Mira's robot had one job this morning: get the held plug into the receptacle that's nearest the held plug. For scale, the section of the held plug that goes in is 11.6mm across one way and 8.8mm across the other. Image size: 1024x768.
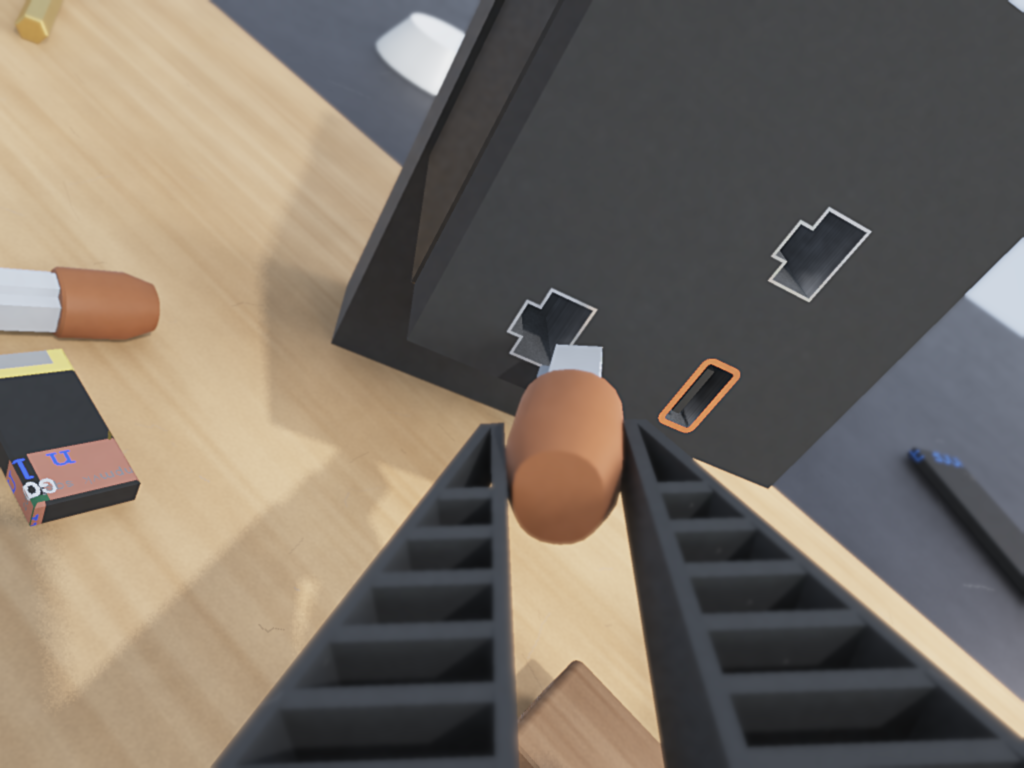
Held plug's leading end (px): (577, 382)
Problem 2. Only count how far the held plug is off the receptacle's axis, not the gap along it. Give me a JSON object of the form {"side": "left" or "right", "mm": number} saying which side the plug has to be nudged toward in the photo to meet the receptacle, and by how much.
{"side": "left", "mm": 3}
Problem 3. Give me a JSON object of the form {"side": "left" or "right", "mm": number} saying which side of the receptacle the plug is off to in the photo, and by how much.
{"side": "right", "mm": 3}
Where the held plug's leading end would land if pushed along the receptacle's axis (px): (572, 354)
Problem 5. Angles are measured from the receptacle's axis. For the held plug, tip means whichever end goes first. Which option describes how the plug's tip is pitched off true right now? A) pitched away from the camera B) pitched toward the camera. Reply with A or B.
A
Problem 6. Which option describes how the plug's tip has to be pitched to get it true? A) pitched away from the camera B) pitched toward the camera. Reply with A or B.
B
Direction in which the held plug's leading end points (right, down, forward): [0.14, -0.35, 0.93]
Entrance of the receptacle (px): (552, 331)
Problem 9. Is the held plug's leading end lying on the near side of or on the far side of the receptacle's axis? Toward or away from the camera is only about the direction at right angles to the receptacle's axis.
Far side
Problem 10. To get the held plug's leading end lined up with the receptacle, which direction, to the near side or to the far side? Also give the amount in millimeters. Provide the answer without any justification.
5 mm to the near side
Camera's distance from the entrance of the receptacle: 11.6 cm
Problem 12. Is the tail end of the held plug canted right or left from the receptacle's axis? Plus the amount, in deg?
7.1° left
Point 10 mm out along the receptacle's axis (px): (557, 370)
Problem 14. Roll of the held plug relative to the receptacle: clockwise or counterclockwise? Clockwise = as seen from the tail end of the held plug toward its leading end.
Counterclockwise
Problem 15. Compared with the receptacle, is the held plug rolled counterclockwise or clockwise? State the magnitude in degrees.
28.9° counterclockwise
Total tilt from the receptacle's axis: 18.9°
